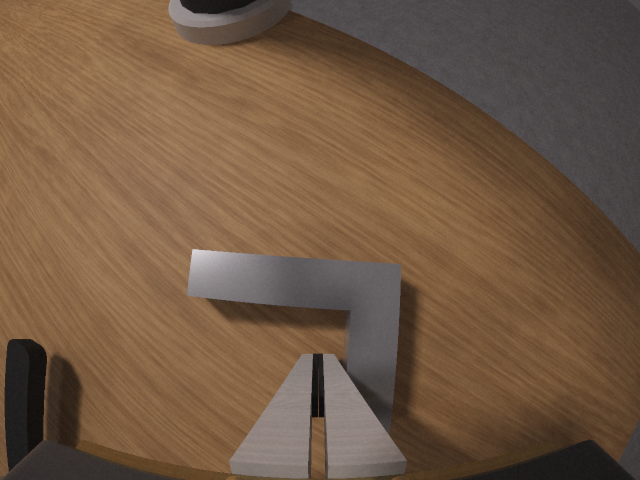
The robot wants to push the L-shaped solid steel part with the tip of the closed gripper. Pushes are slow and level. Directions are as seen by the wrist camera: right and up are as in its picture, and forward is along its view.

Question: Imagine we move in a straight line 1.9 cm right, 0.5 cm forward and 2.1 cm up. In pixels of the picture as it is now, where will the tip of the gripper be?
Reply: (361, 315)

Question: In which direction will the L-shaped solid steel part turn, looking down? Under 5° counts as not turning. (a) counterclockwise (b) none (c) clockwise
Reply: a

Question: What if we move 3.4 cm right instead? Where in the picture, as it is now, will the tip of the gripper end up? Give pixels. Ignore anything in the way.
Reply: (393, 360)

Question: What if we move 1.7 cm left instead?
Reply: (279, 362)
